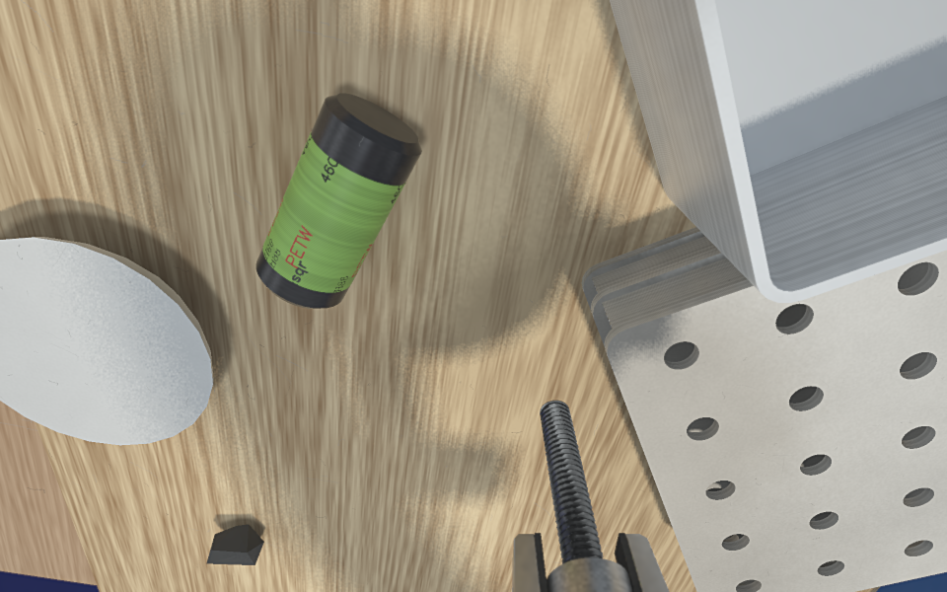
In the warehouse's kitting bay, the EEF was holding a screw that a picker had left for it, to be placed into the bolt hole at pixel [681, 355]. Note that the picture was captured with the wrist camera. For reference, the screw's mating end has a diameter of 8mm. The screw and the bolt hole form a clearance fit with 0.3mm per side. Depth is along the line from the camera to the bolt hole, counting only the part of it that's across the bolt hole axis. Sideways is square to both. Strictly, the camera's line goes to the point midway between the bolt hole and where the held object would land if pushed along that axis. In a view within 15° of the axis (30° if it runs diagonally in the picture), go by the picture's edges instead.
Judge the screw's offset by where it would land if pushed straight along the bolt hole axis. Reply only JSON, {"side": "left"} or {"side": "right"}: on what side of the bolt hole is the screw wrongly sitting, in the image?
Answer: {"side": "left"}
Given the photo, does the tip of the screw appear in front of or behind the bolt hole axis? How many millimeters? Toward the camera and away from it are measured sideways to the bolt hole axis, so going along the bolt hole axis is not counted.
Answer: Behind, 3.7 mm
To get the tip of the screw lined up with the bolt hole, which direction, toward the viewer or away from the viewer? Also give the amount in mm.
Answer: Toward, 3.7 mm
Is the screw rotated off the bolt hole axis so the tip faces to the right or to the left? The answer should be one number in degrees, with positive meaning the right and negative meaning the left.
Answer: 0.0
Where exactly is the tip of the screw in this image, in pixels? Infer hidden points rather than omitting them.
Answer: (554, 410)
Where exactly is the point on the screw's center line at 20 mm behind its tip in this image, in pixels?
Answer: (566, 472)
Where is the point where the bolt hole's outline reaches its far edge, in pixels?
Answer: (684, 368)
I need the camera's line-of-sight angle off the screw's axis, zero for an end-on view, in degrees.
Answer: 43.2°
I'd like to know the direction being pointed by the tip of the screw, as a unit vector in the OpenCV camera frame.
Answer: [0.00, -0.50, 0.86]
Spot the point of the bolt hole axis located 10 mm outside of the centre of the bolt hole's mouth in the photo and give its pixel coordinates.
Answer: (696, 382)
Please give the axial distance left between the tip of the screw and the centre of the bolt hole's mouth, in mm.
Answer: 1.3 mm
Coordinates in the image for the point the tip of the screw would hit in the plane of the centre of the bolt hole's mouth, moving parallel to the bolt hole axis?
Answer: (553, 407)
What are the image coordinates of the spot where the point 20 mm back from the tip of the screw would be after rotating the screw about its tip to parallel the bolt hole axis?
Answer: (566, 472)
